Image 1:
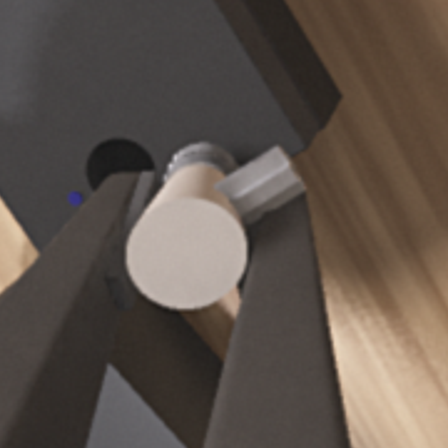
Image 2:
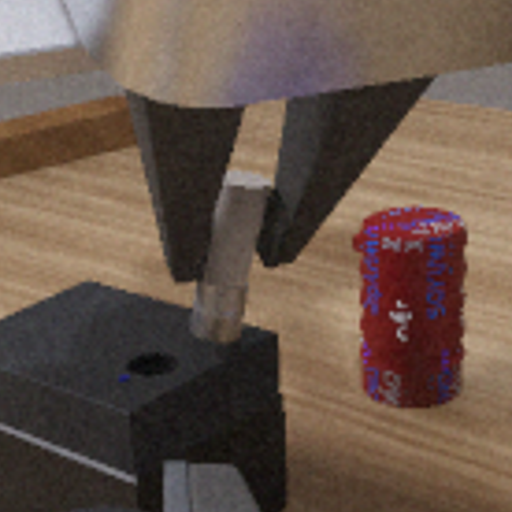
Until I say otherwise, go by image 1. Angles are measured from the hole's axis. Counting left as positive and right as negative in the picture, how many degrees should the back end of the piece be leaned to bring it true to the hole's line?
12°
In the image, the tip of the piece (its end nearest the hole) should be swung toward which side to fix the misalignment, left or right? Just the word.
right
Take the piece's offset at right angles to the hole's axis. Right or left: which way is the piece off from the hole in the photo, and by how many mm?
Right, 13.0 mm
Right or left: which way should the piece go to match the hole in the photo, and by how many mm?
Left, 13.0 mm
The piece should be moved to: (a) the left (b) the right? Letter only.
a
